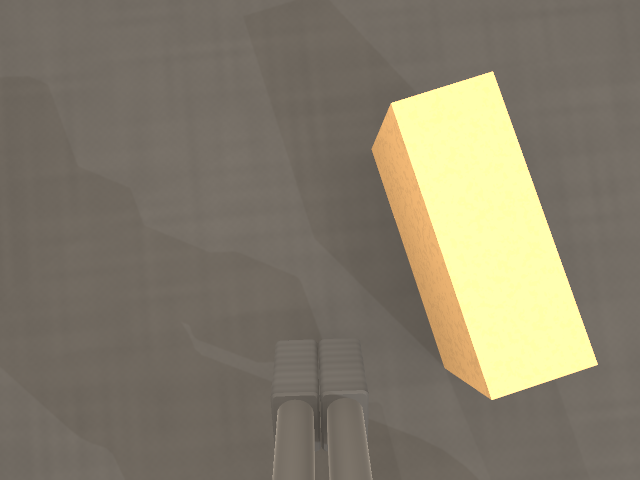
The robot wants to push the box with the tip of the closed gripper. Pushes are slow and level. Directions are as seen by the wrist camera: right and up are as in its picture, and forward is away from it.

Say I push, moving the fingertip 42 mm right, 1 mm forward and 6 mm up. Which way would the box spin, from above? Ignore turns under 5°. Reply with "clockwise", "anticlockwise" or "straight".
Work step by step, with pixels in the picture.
The push goes from (318, 366) to (484, 343).
In the picture, it goes mostly right.
The center of mass is at (465, 238). Projected to the push's height, it's at (457, 241).
The push's line passes below the center of mass.
Pushing right, below the center of mass, turns it counterclockwise.
Answer: anticlockwise

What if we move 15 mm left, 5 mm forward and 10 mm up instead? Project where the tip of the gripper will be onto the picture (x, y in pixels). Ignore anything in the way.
(262, 324)
